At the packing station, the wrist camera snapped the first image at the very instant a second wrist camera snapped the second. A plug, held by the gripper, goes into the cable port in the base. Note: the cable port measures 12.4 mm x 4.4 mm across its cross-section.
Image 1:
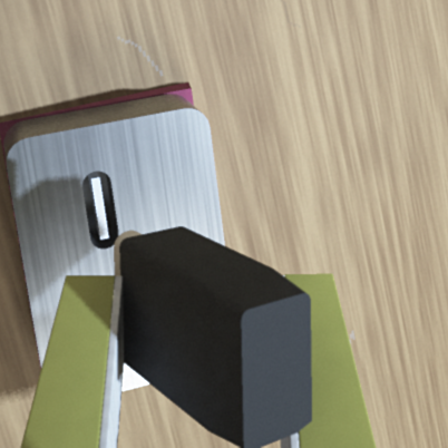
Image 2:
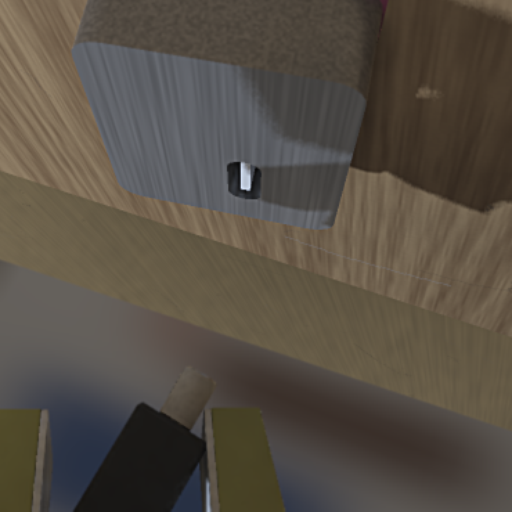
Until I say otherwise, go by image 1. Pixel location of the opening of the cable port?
(100, 210)

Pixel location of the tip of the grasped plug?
(128, 278)

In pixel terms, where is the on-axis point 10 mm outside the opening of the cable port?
(110, 233)

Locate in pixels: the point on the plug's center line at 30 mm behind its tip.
(274, 369)

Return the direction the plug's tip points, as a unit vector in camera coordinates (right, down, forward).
[-0.56, -0.07, 0.82]

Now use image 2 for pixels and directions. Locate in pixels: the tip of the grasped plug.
(200, 377)

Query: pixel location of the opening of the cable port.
(244, 181)

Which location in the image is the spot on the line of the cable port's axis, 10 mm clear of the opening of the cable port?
(227, 254)

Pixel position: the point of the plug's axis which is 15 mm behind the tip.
(133, 491)

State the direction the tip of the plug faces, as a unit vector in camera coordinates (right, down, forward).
[0.52, -0.81, 0.26]

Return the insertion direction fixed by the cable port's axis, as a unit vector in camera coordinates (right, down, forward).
[0.23, -0.91, 0.35]

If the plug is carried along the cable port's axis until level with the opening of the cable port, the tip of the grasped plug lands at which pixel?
(244, 181)

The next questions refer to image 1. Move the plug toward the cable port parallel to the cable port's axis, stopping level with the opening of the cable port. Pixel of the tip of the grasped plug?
(100, 210)

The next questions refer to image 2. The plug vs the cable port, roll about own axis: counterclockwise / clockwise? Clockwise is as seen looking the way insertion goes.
Clockwise

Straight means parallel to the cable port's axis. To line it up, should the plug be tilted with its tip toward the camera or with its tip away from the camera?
Tilt it 3° with its tip away from the camera.

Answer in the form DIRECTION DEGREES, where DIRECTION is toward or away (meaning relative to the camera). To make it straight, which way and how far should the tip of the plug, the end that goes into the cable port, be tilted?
away 3

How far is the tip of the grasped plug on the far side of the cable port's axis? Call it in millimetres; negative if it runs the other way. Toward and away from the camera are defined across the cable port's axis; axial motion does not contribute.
0

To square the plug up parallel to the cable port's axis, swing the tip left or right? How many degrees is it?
Left, 18°

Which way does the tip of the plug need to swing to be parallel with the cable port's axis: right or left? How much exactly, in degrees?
Left, 18°

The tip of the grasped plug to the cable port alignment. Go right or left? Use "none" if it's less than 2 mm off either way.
none

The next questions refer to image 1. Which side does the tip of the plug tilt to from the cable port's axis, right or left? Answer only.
Left

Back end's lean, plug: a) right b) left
a
